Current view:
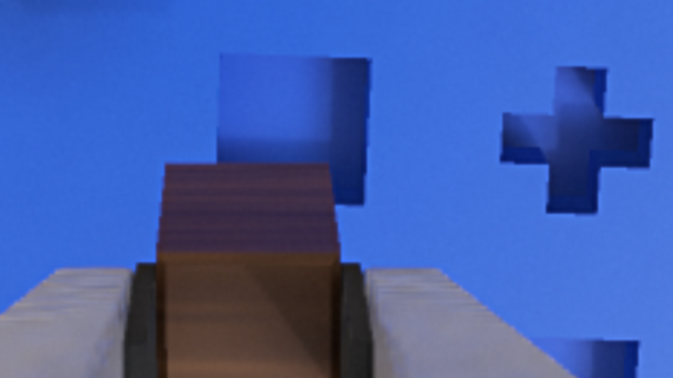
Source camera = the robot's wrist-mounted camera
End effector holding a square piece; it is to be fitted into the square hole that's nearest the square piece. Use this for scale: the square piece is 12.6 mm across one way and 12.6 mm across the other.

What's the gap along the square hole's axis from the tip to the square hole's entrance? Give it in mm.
Unclear from nearly end-on: about 24 to 48 mm. A look from the side would help.
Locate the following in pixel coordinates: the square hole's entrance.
[292, 130]
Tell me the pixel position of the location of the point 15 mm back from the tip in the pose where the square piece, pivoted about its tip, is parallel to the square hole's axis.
[246, 289]
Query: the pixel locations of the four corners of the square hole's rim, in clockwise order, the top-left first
[220, 52], [372, 58], [364, 206], [214, 200]
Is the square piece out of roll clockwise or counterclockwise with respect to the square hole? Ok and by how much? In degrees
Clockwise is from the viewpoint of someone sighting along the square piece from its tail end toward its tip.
2° counterclockwise
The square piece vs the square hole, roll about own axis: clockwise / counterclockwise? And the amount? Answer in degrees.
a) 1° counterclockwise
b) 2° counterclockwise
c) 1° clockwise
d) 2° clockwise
b
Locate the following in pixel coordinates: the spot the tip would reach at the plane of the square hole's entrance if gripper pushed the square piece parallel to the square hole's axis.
[247, 153]
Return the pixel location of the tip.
[246, 238]
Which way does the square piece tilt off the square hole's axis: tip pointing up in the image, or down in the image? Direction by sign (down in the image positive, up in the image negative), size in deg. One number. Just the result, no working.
-2
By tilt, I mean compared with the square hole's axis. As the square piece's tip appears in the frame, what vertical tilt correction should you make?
Tip tilted down
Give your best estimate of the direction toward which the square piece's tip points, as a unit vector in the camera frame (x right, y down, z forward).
[-0.01, -0.26, 0.97]
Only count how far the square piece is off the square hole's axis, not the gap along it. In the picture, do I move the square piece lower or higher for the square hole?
Move it higher in the picture.
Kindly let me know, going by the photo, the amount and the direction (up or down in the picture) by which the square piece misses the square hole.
Down, 2.1 mm
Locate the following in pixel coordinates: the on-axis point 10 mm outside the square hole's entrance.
[294, 153]
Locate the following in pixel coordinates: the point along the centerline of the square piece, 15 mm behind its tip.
[247, 294]
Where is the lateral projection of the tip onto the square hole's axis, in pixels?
[299, 211]
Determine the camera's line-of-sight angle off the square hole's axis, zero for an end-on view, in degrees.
12
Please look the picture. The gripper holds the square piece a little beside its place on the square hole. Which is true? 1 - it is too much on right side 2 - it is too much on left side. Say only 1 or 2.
2
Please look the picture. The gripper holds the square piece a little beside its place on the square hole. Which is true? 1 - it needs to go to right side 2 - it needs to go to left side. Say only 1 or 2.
1
